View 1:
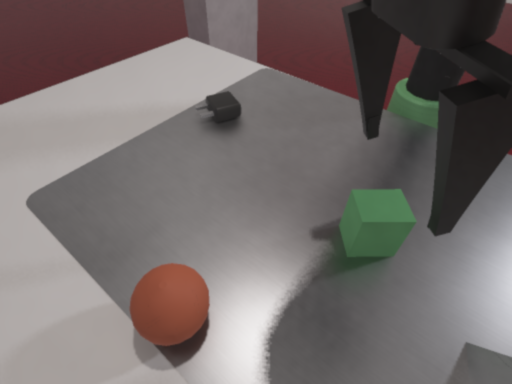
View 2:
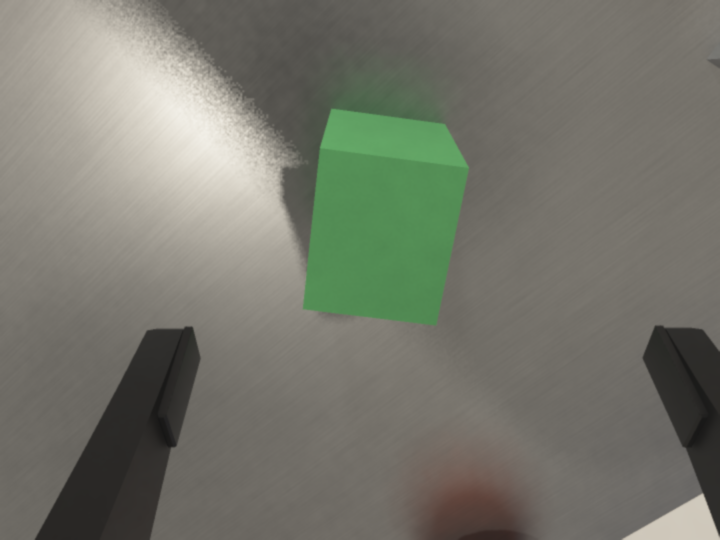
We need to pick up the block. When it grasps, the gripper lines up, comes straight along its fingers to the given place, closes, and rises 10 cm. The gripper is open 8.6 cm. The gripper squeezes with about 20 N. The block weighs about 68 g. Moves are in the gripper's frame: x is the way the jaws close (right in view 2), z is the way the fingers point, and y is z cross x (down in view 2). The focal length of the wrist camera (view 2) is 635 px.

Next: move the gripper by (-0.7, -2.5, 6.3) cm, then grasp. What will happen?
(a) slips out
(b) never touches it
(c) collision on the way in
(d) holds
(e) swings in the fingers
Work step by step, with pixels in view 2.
Open fingertips: (205, 84) and (558, 82)
Their height above the table: 3.6 cm
Way in: clear.
Between the pads: nothing. They close 0.4 cm to the side of it.
Answer: b

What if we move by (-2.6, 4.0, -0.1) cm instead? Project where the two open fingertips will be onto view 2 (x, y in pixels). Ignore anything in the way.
(112, 466) and (486, 467)

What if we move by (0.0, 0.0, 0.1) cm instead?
(198, 338) and (645, 337)
